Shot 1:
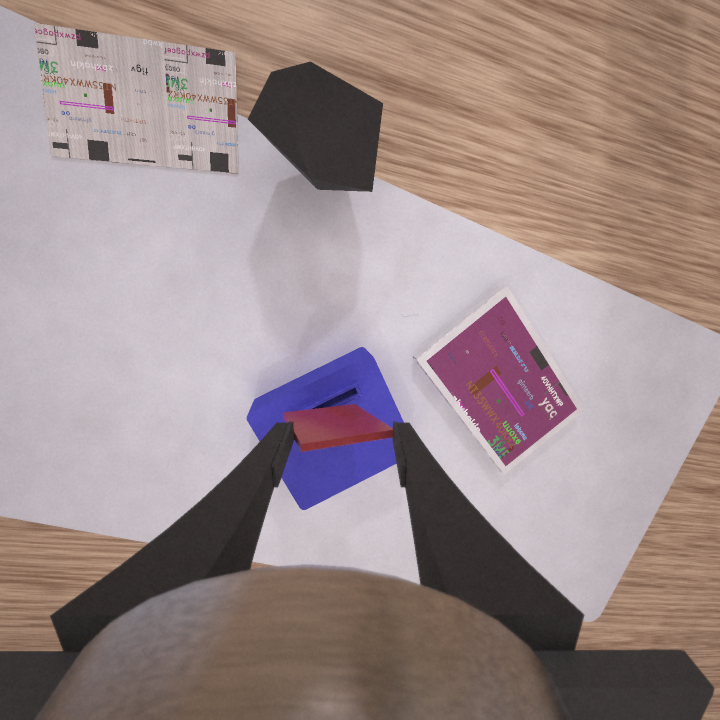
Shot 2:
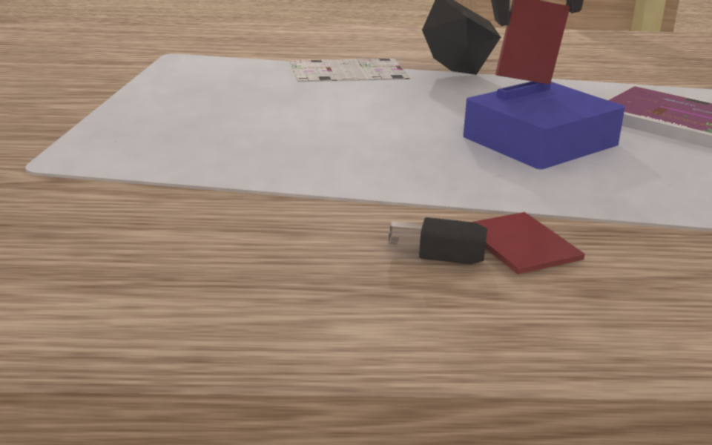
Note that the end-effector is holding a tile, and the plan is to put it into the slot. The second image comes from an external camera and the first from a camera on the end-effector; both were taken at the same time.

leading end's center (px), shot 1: [320, 411]
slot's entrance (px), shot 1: [324, 406]
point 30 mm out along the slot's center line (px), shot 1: [327, 429]
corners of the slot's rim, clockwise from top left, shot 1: [289, 419], [355, 387], [358, 393], [292, 425]
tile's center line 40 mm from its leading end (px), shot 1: [342, 433]
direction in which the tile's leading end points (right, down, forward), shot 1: [-0.34, -0.09, 0.94]
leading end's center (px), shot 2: [522, 79]
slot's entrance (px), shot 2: [524, 84]
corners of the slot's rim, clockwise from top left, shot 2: [501, 89], [542, 79], [547, 81], [506, 90]
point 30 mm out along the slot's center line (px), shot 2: [530, 38]
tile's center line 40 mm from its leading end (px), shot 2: [538, 15]
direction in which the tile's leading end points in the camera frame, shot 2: [-0.19, 0.94, 0.29]
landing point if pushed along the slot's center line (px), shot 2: [522, 85]
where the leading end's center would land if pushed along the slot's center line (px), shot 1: [320, 408]
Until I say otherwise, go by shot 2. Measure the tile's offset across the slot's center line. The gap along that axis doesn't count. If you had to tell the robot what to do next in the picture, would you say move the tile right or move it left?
I'd say move it right.
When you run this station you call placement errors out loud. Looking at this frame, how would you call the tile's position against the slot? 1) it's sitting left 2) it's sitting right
1
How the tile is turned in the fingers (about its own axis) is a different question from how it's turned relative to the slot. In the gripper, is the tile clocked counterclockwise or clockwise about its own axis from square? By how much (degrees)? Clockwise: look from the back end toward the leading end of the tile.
counterclockwise, 2°
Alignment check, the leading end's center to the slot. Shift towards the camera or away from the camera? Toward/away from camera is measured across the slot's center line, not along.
away
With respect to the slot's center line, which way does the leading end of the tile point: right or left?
left
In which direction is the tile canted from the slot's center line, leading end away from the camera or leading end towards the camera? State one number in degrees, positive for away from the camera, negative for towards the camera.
-11
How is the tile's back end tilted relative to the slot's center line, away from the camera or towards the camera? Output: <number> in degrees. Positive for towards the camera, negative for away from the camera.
-11
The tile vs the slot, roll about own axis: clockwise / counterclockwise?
clockwise
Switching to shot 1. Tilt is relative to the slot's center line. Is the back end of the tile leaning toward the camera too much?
Yes
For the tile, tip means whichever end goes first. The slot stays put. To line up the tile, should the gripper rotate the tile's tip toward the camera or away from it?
Rotate the tip 6° toward the camera.
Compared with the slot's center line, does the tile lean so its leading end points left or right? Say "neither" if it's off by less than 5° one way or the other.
left
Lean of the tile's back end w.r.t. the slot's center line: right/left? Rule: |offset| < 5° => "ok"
right
